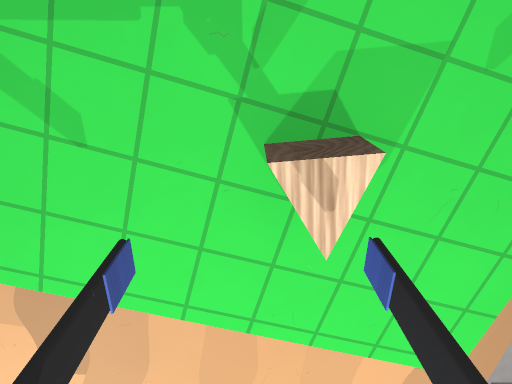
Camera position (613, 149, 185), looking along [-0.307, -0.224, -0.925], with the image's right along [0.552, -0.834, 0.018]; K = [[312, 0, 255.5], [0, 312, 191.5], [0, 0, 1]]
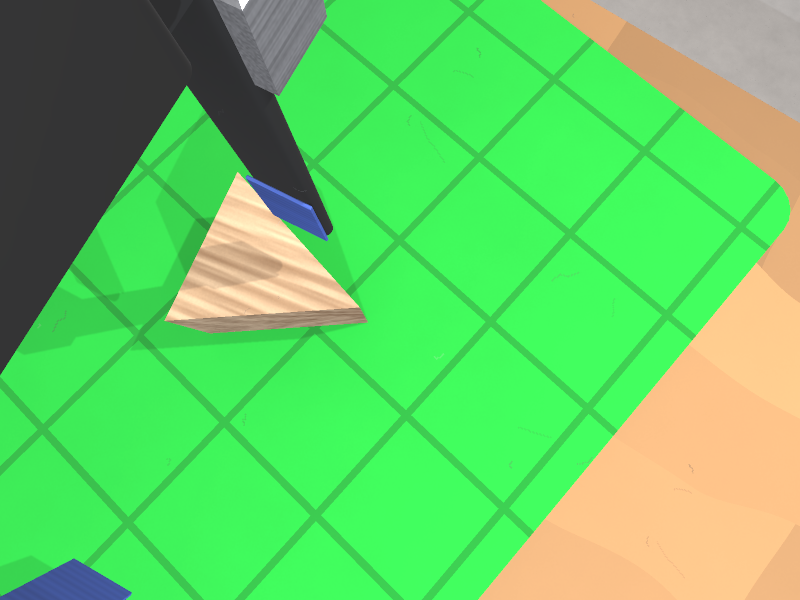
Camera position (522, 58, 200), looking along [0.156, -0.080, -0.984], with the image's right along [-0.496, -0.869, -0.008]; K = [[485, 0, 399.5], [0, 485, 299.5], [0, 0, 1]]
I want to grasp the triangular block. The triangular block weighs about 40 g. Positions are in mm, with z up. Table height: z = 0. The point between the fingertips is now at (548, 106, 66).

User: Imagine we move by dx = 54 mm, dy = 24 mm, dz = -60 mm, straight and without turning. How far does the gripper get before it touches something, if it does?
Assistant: About 39 mm

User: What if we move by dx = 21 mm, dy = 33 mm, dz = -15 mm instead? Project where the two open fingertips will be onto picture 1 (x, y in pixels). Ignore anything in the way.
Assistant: (95, 168) and (329, 167)

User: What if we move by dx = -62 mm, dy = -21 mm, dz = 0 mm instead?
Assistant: (118, 358) and (318, 355)
